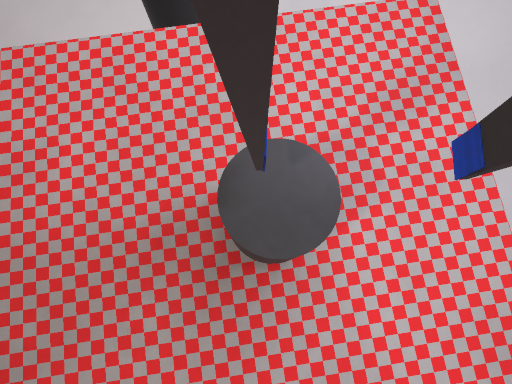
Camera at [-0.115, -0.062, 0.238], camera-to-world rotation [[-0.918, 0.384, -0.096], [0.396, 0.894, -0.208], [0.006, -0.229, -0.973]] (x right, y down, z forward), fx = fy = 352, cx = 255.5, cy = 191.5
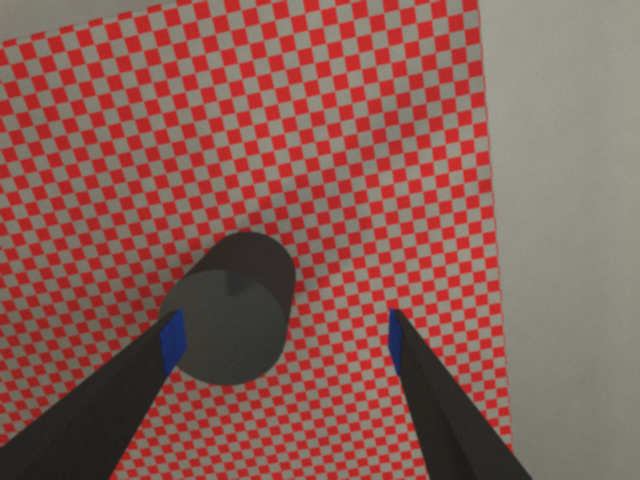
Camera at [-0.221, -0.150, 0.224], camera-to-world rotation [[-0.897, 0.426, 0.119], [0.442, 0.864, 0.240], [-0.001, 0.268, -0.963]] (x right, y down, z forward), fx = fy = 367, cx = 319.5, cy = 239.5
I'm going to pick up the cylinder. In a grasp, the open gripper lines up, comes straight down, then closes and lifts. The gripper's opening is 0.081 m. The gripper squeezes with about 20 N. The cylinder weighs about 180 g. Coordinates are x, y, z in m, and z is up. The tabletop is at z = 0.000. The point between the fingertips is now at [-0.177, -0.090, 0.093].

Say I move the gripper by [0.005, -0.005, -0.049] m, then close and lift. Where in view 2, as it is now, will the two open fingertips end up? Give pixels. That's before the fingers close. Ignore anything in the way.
[205, 277] and [359, 276]

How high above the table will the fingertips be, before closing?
0.044 m

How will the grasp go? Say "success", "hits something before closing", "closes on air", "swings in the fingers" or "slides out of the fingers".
hits something before closing
